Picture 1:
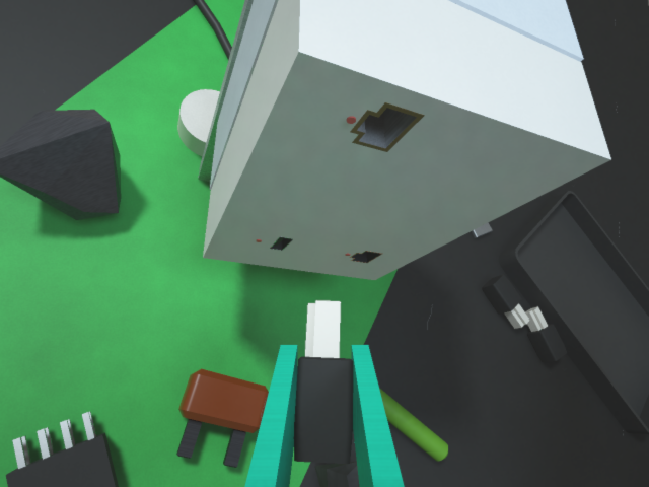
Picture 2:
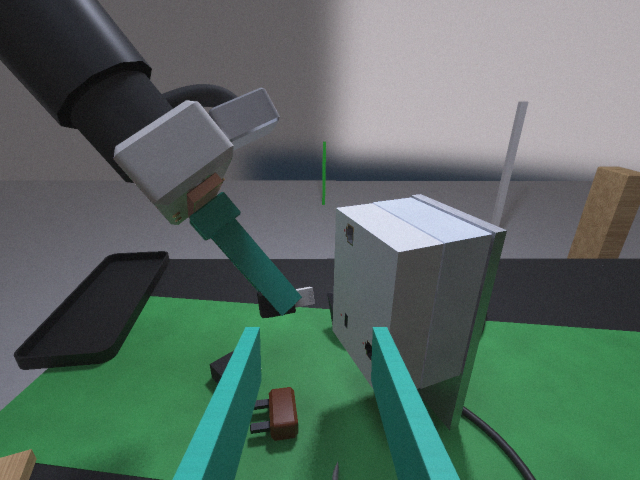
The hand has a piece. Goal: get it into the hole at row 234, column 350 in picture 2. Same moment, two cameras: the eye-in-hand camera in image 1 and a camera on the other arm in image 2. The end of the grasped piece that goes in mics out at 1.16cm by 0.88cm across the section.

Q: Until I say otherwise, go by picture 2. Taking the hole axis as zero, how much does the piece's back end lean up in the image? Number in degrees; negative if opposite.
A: 1

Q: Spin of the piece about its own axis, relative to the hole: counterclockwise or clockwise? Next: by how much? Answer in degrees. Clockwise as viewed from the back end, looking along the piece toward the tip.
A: Counterclockwise, 24°

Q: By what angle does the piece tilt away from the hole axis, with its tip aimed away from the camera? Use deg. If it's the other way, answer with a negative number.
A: -2

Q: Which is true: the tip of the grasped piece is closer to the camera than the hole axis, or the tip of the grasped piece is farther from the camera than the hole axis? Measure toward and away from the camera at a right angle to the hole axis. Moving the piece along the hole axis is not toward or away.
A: Farther

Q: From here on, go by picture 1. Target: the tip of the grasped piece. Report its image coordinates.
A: (328, 305)

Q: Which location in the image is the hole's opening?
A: (386, 129)

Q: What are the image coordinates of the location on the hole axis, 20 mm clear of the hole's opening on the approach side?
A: (392, 211)

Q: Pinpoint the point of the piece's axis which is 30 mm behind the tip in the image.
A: (323, 422)

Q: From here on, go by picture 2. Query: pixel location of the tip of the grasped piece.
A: (312, 295)

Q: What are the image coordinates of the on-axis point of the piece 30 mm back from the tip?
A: (271, 303)

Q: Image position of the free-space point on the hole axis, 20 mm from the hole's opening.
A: (324, 238)

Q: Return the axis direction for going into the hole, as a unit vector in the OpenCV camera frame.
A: [0.93, -0.15, 0.34]

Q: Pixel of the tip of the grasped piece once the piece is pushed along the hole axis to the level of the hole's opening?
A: (350, 286)

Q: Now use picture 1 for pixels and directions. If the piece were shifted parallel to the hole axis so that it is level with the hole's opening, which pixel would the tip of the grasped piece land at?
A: (327, 208)

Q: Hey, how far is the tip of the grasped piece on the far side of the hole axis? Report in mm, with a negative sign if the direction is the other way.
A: 37.8

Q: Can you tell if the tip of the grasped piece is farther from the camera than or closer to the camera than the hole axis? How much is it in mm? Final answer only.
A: Farther, 37.8 mm

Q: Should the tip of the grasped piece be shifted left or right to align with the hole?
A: Right
